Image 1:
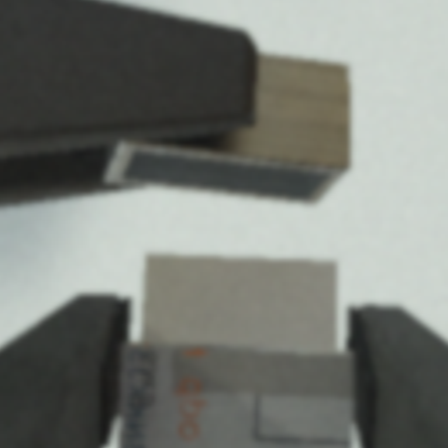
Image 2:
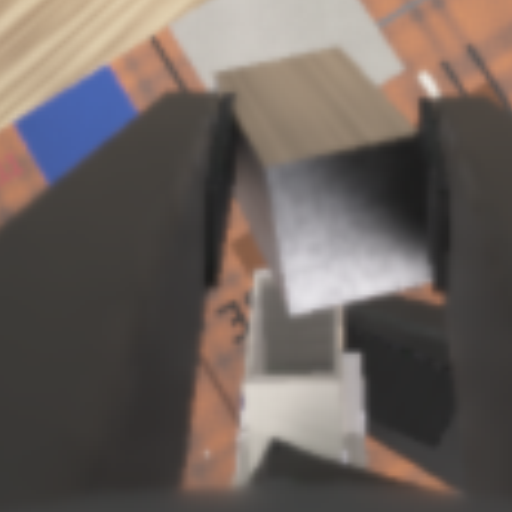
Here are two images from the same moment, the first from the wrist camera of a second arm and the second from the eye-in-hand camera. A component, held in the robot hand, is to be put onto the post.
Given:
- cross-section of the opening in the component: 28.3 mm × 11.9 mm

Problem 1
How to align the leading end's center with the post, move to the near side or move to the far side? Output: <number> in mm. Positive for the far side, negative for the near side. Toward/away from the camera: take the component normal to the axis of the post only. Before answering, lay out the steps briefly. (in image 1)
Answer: Image 1: leading end at [224, 176], post at [240, 264]
Image 2: leading end at [328, 236], post at [293, 321]
Let g be the gap along the axis, d the offset away from image 1's camera, and s the offset to the right in image 1
s ≈ -2.6 mm
In image 1 it looks 12.3 mm out along the axis: 0.98 g - 0.2 d = 12.3
In image 2 it looks 4.6 mm across the axis (right is positive): -1.0 d + 0.05 s = 4.6
Solving: g = 11.6 mm, d = -4.7 mm
Answer: 4.7

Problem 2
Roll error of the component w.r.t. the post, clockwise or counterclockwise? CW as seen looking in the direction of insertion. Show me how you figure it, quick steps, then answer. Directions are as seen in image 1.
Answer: Across its leading end, its midline runs from [113, 163] to [333, 189]
Matched to the post, that would run from [112, 173] to [338, 179]
So it's rolled about 14° counterclockwise
Answer: counterclockwise

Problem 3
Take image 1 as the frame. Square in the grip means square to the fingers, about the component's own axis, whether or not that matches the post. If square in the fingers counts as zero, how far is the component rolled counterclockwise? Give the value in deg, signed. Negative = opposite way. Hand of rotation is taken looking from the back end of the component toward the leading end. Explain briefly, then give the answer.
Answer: Across its leading end, its midline runs from [113, 163] to [333, 189]
Square in the fingers, that would run from [112, 173] to [338, 179]
So it's rolled about 14° counterclockwise
Answer: 14

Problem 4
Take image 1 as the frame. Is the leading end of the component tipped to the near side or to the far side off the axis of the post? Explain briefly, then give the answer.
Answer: Leading end at [224, 176]
10 mm back along its center line: [226, 112]
If it were straight, that would be at [227, 110]
The difference has a component of 2.0 px to the far side
At about 2.27 px/mm, that's 2.0 / 2.27 = 0.9 mm
Its back end leans asin(0.9 / 10) = 5° that way, so its leading end points to the near side
Answer: near side

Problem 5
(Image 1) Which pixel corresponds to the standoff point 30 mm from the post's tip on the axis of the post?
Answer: [246, 68]

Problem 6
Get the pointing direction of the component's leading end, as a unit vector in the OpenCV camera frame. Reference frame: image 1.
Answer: [-0.05, 0.93, -0.36]

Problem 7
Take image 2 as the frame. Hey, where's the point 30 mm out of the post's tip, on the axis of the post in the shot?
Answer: [275, 75]

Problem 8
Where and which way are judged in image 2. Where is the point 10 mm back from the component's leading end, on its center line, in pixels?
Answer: [315, 153]

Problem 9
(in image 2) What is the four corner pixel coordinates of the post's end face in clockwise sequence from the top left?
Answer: [254, 270], [337, 267], [340, 380], [242, 384]

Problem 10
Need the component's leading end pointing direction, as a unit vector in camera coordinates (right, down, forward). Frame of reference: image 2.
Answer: [0.16, 0.96, 0.21]

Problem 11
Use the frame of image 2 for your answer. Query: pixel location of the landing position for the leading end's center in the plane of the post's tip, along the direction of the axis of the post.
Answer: [335, 330]

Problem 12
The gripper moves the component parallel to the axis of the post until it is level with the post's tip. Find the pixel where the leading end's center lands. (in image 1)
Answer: [221, 256]
